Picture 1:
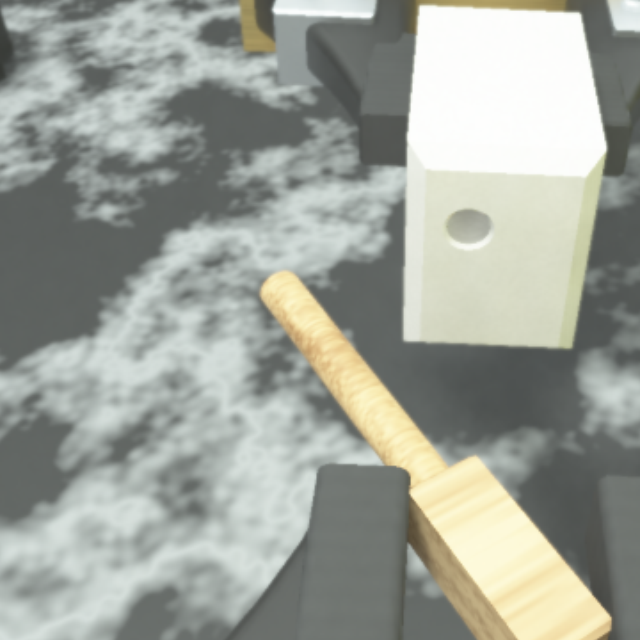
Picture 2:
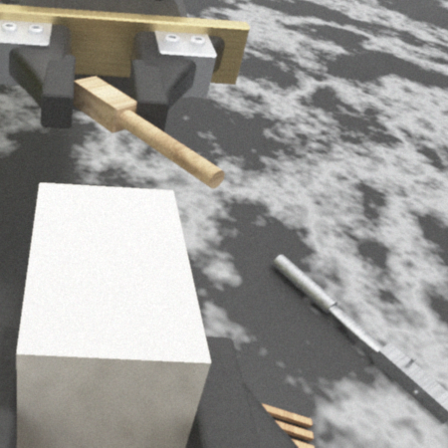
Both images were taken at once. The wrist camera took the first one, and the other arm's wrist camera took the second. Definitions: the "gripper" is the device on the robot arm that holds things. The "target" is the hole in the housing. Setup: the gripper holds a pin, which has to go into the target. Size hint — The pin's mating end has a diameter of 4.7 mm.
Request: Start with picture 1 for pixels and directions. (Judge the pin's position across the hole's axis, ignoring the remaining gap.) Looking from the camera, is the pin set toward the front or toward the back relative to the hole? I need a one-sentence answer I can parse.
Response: It is set toward the front.

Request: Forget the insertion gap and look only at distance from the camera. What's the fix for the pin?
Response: Move it away from the camera.

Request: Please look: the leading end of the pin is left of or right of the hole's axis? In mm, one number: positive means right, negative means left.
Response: -21.8

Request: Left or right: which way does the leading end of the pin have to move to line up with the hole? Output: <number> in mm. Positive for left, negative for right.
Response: -21.8

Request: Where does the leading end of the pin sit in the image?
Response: (279, 288)

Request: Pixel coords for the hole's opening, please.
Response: (468, 229)

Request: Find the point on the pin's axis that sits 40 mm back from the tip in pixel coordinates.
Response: (482, 551)

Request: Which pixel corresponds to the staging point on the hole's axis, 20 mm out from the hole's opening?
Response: (468, 339)

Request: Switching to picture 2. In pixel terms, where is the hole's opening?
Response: (121, 228)

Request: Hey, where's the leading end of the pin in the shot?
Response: (217, 179)

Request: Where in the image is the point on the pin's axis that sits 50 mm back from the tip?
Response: (88, 93)

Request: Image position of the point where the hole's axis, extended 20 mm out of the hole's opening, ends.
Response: (117, 173)

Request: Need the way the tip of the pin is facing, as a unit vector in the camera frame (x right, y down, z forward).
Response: [0.57, 0.48, -0.67]

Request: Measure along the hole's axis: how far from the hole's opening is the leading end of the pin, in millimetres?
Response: 15.8 mm

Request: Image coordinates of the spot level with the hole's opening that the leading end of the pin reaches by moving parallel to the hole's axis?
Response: (232, 224)

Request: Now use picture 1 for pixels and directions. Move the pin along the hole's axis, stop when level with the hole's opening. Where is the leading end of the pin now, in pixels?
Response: (298, 205)

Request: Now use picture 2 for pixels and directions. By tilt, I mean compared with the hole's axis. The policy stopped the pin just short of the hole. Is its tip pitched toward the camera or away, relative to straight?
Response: Its tip is pitched away from the camera.

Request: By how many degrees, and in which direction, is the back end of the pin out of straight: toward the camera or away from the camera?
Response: 12°, toward the camera
